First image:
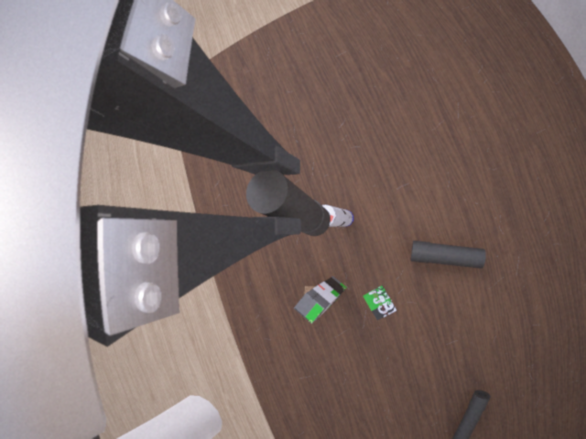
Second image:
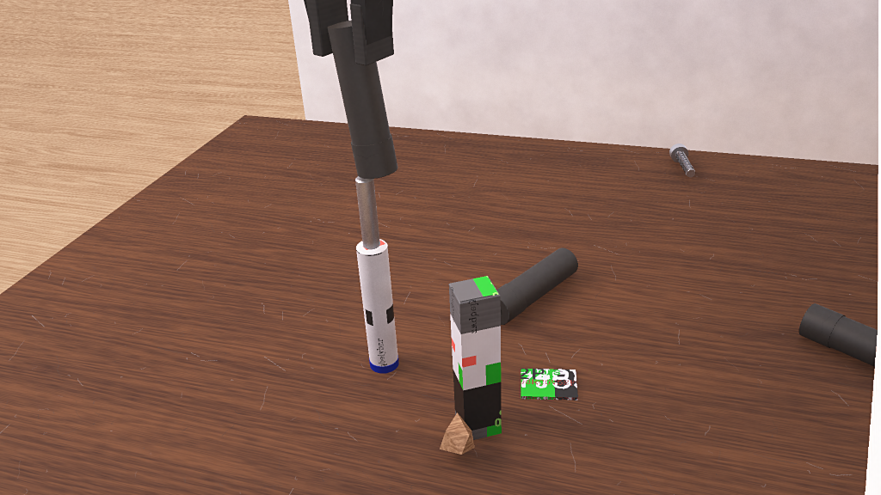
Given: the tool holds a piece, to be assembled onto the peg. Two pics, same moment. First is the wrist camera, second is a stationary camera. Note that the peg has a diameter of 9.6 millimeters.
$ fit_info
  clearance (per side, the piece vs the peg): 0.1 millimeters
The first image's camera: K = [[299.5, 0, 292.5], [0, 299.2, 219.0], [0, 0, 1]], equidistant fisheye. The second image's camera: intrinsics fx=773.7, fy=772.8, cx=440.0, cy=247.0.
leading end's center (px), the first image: [315, 220]
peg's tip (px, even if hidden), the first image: [308, 213]
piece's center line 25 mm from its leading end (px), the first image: [303, 213]
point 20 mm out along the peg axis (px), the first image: [298, 212]
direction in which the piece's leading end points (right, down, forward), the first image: [0.35, 0.17, 0.92]
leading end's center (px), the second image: [377, 171]
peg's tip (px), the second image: [364, 177]
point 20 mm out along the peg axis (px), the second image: [360, 142]
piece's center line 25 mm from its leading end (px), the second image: [368, 125]
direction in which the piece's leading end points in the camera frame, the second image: [0.16, 0.89, 0.42]
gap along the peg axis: 3 mm
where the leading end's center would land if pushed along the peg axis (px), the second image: [378, 175]
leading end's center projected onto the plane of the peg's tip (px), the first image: [316, 220]

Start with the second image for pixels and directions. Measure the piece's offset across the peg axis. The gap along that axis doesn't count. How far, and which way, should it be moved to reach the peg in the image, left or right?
7 mm left

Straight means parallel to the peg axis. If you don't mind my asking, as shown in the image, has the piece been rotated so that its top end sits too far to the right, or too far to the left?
Its top end sits 6° too far to the left.

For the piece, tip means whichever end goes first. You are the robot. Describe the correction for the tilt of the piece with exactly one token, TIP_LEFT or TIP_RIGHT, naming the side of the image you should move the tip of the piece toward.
TIP_LEFT

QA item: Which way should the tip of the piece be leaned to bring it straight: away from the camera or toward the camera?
The tip should be leaned 7° away from the camera.

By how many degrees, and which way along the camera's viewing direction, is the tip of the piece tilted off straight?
7° toward the camera

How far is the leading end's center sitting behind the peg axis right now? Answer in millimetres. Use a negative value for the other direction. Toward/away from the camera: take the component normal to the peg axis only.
1

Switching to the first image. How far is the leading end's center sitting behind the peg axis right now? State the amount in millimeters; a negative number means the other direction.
-6

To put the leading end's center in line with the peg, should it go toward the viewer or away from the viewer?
away
